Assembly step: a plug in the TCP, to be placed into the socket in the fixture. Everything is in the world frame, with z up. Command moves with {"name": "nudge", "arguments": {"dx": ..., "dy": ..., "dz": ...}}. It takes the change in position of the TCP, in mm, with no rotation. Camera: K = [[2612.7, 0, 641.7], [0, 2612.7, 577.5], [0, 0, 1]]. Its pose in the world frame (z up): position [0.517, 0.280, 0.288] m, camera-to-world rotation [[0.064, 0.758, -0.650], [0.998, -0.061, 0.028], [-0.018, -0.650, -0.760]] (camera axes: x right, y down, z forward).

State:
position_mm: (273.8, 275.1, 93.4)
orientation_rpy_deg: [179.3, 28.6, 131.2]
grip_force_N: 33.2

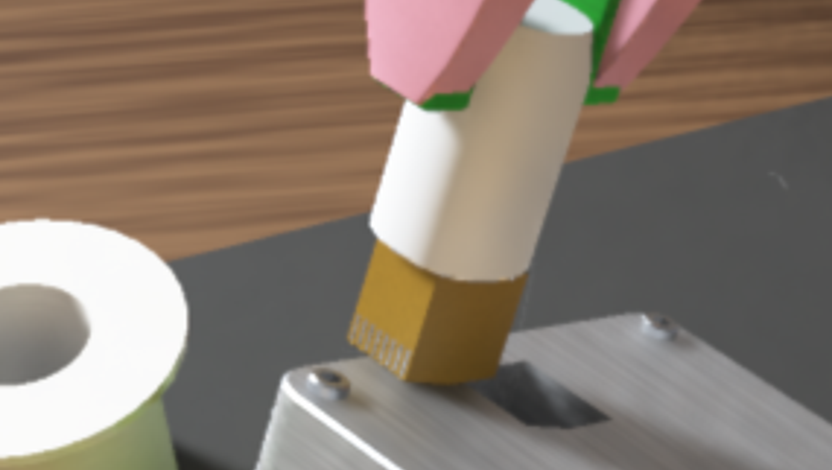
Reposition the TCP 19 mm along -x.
{"name": "nudge", "arguments": {"dx": -19.0, "dy": 0.0, "dz": 0.0}}
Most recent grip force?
33.2 N
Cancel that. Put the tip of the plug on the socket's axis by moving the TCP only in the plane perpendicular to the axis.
{"name": "nudge", "arguments": {"dx": 4.0, "dy": 14.2, "dz": -4.2}}
